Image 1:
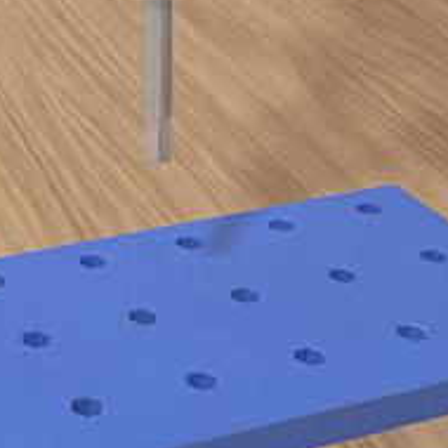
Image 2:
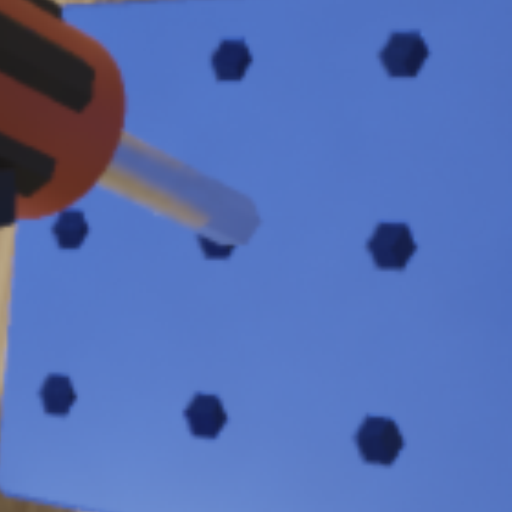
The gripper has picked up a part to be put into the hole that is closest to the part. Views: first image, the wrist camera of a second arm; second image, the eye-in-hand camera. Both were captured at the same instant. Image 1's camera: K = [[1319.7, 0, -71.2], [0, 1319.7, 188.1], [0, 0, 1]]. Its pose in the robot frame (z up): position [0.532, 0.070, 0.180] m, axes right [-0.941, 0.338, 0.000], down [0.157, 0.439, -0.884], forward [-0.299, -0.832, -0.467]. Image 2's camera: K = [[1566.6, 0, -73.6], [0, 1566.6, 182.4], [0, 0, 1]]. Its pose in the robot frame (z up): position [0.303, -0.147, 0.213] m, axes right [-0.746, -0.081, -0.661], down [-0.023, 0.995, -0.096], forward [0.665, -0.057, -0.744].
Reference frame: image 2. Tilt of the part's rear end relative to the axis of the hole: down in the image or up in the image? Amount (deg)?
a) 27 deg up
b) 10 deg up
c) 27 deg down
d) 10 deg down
b

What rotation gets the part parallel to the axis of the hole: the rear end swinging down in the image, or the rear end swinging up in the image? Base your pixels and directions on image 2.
Down
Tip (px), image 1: [157, 159]
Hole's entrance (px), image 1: [143, 316]
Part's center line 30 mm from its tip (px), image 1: [158, 24]
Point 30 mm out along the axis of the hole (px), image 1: [153, 202]
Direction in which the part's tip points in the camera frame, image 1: [0.05, 0.95, 0.32]
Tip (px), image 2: [238, 222]
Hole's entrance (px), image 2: [391, 245]
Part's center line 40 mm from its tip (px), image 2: [41, 123]
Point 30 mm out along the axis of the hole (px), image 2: [283, 229]
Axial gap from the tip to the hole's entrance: 41 mm
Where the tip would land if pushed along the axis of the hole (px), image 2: [390, 245]
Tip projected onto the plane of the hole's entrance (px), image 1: [143, 316]

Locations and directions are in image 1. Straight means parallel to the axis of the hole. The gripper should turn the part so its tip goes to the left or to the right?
So the tip goes to the left.

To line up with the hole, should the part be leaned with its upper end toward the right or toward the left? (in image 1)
Its upper end should be leaned toward the right.
